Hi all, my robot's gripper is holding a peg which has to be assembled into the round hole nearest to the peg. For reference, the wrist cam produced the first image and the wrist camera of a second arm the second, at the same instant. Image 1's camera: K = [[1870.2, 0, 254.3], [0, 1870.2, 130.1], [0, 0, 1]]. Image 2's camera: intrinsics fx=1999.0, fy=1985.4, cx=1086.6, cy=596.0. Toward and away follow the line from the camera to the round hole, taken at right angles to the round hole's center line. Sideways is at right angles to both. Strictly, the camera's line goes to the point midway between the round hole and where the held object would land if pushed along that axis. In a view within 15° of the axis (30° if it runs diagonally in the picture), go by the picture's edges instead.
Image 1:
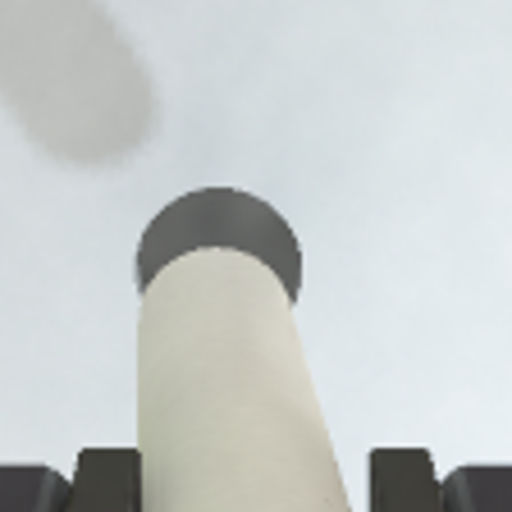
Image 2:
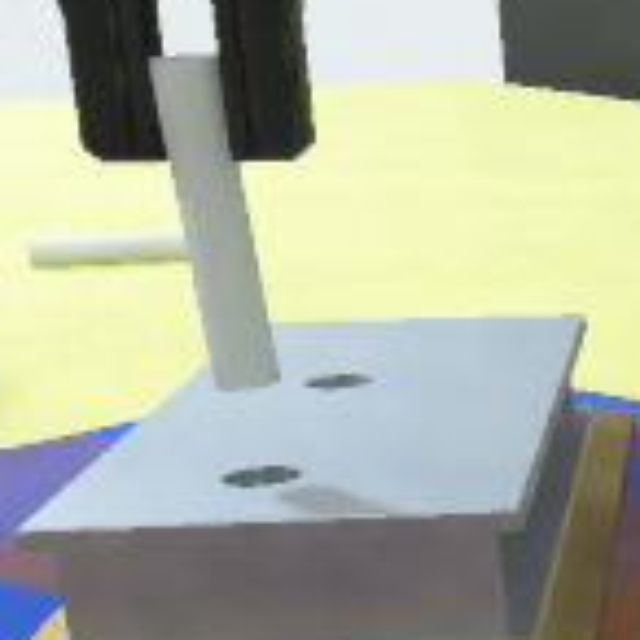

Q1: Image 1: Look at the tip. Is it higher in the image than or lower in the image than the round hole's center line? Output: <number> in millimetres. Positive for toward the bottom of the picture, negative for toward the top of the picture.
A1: 0
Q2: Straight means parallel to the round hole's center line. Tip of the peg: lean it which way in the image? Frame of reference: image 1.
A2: Right
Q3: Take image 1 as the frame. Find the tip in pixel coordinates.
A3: [215, 322]
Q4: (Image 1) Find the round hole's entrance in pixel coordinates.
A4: [218, 269]
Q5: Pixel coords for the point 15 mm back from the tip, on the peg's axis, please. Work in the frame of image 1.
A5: [228, 411]
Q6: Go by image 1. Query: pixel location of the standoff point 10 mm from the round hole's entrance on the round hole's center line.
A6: [215, 312]
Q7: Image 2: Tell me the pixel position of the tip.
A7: [248, 383]
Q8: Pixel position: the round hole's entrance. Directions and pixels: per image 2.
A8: [261, 476]
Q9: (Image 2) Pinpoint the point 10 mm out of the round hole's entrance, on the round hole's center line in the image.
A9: [251, 404]
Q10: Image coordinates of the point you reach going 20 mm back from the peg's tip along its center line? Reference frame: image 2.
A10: [218, 234]
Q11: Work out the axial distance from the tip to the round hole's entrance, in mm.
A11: 13
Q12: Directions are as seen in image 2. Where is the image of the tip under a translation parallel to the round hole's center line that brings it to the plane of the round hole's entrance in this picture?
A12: [260, 476]
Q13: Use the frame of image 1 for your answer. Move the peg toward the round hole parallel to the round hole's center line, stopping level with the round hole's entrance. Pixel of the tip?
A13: [219, 266]
